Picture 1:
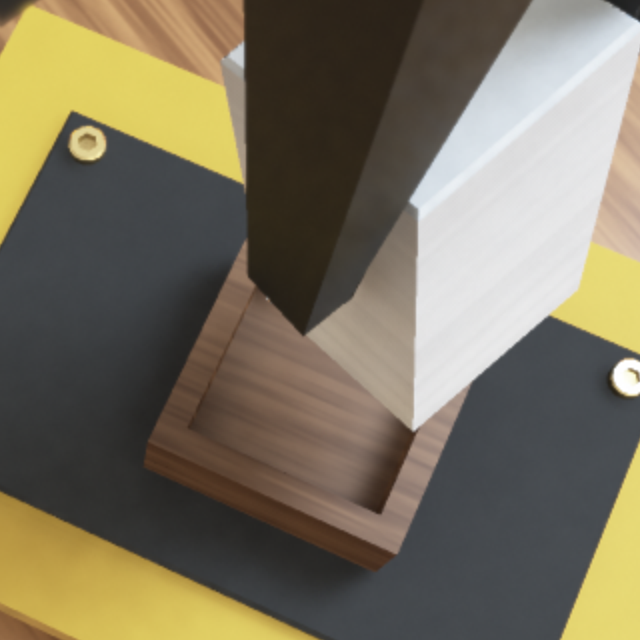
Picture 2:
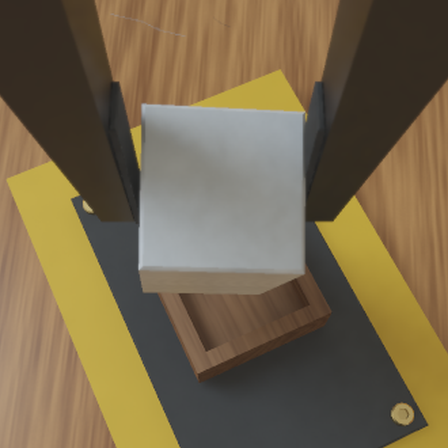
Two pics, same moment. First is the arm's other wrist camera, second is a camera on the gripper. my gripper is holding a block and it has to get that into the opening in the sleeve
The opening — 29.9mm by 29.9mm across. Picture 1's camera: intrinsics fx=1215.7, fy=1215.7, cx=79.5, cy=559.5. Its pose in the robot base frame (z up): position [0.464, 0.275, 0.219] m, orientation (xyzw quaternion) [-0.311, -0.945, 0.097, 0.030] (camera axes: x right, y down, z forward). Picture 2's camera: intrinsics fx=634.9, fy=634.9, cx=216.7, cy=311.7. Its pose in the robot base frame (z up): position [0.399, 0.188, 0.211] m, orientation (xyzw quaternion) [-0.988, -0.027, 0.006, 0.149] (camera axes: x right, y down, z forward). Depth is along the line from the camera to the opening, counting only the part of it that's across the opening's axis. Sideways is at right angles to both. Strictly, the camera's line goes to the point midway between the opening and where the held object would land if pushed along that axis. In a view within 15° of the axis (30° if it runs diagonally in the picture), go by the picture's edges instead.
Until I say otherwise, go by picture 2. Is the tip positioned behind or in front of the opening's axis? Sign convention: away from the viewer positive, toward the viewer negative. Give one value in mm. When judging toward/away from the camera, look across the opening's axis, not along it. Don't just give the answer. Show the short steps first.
Picture 2: tip at (202, 236), opening at (233, 278)
Picture 1: tip at (416, 296), opening at (324, 380)
Let g be the gap along the axis, d the offset away from picture 2's camera, and s the offset to the right in picture 2
s ≈ -7.8 mm
In picture 2 it looks 9.4 mm out along the axis: 0.35 g + 0.94 d + 0.06 s = 9.4
In picture 1 it looks 14.6 mm out along the axis: 0.39 g - 0.33 d - 0.86 s = 14.6
Solving: g = 22.1 mm, d = 2.3 mm
Final answer: +2.3

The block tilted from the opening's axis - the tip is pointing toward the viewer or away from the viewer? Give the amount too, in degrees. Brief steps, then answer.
Tip at (202, 236)
30 mm back along its center line: (214, 209)
If it were straight, that would be at (198, 170)
The difference has a component of 35.9 px toward the viewer
At about 4.82 px/mm, that's 35.9 / 4.82 = 7.4 mm
Its top leans asin(7.4 / 30) = 14° that way, so its tip points away from the viewer
Final answer: 14° away

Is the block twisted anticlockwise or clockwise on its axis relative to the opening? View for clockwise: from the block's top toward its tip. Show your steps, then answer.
Across its tip, its midline runs from (146, 234) to (256, 237)
Matched to the opening, that would run from (151, 258) to (251, 214)
So it's rolled about 25° clockwise
Final answer: Clockwise

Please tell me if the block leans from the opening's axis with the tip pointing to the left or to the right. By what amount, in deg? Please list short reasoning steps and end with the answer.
Tip at (202, 236)
30 mm back along its center line: (214, 209)
If it were straight, that would be at (198, 170)
The difference has a component of 16.6 px to the right
At about 5.37 px/mm, that's 16.6 / 5.37 = 3.1 mm
Its top leans asin(3.1 / 30) = 6° that way, so its tip points to the left
Final answer: 6° left
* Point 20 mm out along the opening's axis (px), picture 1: (354, 326)
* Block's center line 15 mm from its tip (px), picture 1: (418, 229)
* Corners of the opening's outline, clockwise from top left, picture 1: (271, 252), (460, 334), (380, 515), (187, 428)
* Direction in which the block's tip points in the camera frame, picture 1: [0.24, 0.32, 0.92]
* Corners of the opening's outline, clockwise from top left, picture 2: (159, 253), (259, 210), (310, 304), (205, 351)
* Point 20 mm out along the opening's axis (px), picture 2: (235, 249)
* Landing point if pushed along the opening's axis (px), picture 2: (204, 270)
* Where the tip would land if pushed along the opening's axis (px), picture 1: (375, 360)

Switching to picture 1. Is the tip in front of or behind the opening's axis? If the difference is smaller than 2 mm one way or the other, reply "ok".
Behind

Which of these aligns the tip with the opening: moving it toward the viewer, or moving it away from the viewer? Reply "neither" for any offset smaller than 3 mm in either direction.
Toward
